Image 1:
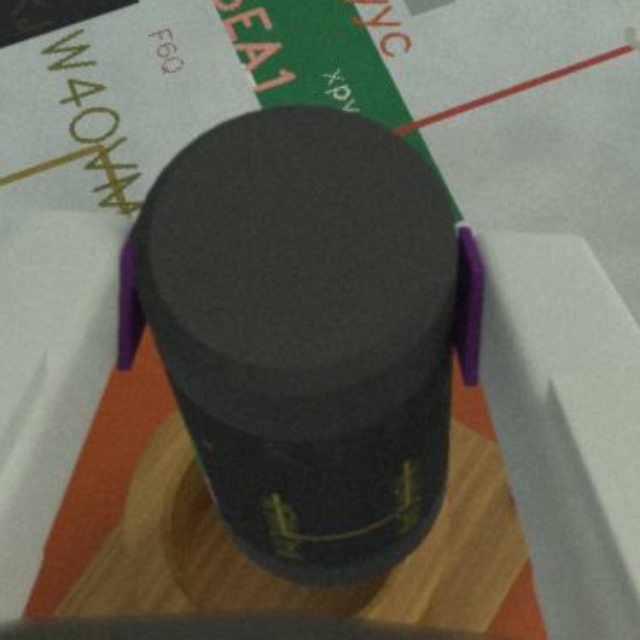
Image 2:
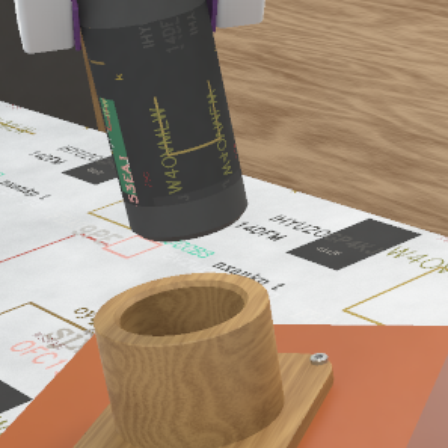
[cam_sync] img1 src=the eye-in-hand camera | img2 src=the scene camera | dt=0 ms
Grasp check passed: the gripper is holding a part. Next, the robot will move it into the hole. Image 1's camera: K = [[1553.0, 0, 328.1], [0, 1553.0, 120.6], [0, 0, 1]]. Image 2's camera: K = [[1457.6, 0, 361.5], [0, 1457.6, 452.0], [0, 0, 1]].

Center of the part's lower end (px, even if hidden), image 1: (329, 472)
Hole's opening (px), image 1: (286, 517)
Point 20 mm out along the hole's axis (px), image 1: (282, 476)
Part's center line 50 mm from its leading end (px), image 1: (306, 321)
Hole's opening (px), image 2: (181, 306)
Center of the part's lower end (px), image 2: (190, 221)
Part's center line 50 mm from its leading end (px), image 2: (148, 37)
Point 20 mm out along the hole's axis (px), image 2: (168, 239)
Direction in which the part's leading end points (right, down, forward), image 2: [0.16, 0.86, 0.48]
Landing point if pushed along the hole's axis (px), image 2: (204, 302)
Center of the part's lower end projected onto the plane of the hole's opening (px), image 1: (330, 521)
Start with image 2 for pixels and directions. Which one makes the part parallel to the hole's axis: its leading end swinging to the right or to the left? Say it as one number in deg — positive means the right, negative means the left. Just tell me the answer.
-3
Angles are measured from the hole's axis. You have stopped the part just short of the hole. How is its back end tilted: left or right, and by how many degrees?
Left, 3°
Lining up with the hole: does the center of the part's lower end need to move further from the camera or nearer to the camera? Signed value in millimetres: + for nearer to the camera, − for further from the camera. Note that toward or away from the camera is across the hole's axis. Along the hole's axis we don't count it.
0.3
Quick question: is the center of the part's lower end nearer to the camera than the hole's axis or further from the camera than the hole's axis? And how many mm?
Further, 0.3 mm
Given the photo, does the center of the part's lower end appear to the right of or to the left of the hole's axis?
Right
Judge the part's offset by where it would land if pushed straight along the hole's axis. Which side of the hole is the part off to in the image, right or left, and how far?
Right, 6.6 mm
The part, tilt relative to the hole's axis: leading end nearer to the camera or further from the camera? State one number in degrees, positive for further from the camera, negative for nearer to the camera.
-1
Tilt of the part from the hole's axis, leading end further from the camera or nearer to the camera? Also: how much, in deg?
Nearer, 1 degree
